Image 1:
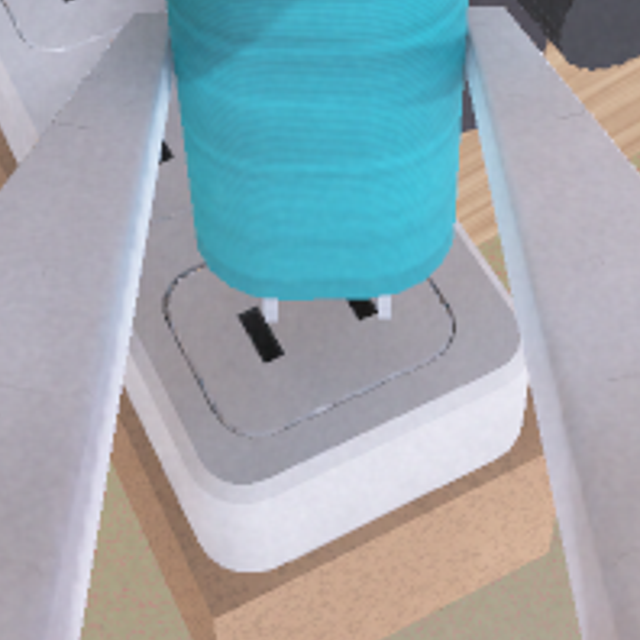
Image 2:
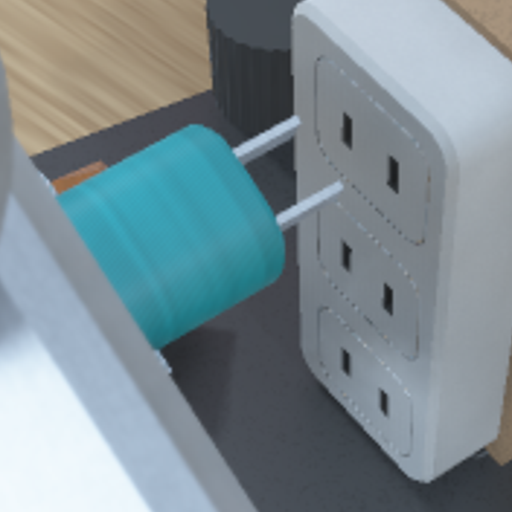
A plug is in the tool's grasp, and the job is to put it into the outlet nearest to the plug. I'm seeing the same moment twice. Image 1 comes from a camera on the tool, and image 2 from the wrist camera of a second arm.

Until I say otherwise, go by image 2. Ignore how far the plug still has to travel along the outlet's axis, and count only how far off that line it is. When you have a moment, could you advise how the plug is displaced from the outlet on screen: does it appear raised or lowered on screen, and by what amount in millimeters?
Raised, 3.4 mm
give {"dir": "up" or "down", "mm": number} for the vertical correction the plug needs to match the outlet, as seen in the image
{"dir": "down", "mm": 3.4}
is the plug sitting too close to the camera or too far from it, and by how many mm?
too close to the camera, 4.7 mm
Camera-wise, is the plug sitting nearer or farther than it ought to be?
nearer
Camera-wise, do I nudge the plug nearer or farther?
farther
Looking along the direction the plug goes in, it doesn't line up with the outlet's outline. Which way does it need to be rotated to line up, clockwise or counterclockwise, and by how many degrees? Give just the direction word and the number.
counterclockwise 26
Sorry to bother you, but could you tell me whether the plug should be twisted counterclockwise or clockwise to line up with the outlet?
Counterclockwise
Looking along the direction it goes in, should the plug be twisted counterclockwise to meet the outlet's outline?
Yes.
